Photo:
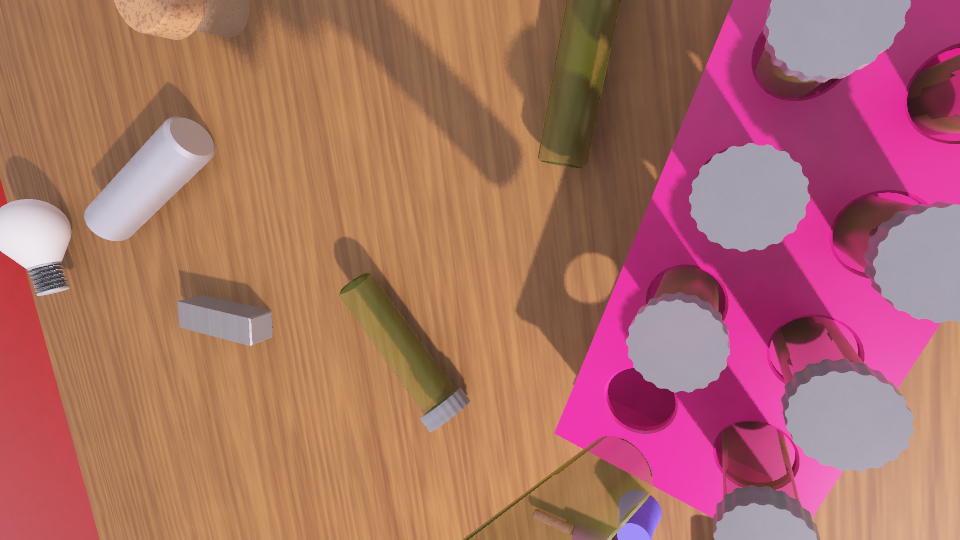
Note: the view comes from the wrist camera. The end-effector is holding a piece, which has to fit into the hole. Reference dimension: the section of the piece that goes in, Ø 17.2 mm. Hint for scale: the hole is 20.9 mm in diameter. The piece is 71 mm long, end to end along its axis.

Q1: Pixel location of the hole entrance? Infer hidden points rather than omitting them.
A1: [639, 400]

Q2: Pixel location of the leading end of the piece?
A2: [619, 469]

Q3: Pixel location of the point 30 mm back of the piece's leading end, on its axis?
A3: [554, 528]

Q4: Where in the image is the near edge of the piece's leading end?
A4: [628, 442]

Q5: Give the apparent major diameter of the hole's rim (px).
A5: 72 px

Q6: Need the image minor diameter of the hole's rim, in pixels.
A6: 60 px

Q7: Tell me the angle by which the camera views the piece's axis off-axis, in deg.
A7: 35.4°

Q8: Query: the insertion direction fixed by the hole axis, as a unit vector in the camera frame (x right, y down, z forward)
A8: [0.41, -0.19, 0.89]

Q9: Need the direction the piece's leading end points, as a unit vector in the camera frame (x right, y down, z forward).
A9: [0.64, -0.10, 0.77]

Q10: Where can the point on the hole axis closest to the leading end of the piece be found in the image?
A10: [618, 468]

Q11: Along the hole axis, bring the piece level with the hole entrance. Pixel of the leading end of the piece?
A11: [641, 401]

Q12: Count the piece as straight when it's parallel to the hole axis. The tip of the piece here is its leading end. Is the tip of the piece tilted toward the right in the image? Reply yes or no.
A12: yes

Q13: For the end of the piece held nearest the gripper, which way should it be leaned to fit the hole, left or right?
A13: right
